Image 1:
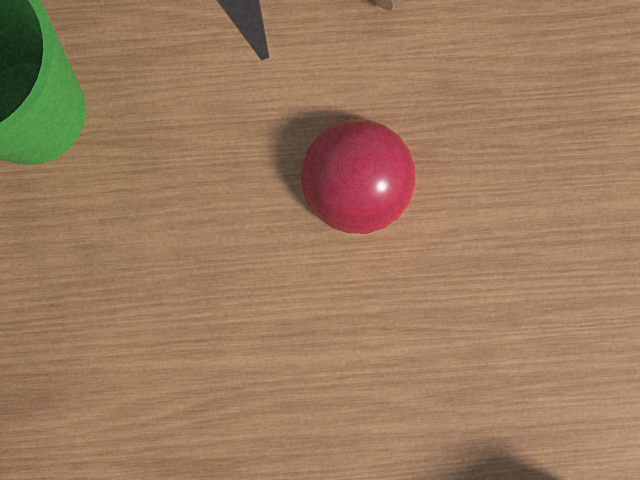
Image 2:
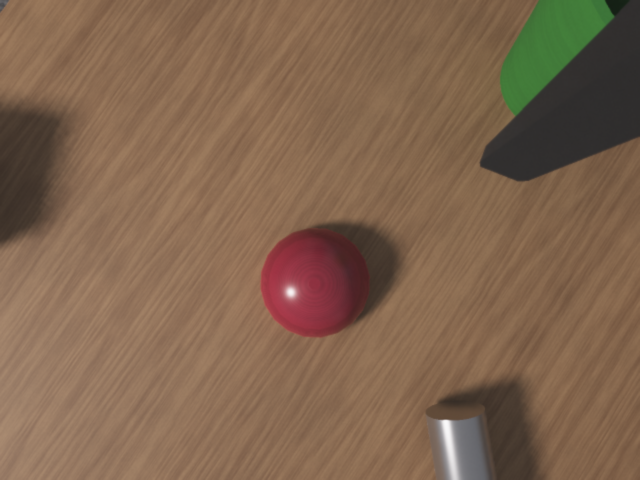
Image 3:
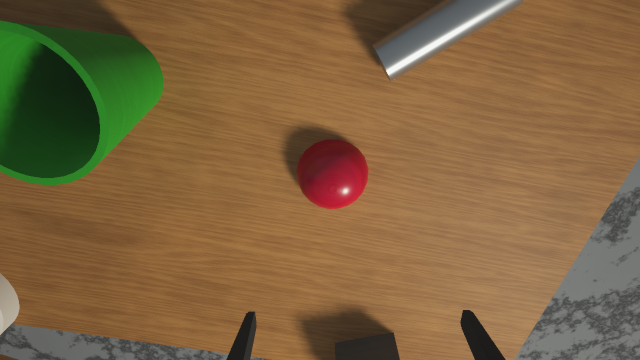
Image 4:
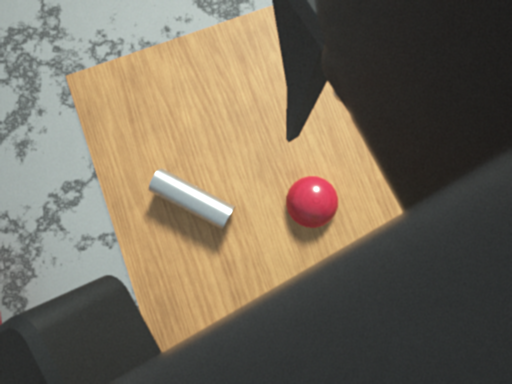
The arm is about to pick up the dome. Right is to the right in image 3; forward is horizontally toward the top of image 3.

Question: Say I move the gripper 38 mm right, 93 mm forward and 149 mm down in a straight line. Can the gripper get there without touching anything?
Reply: No
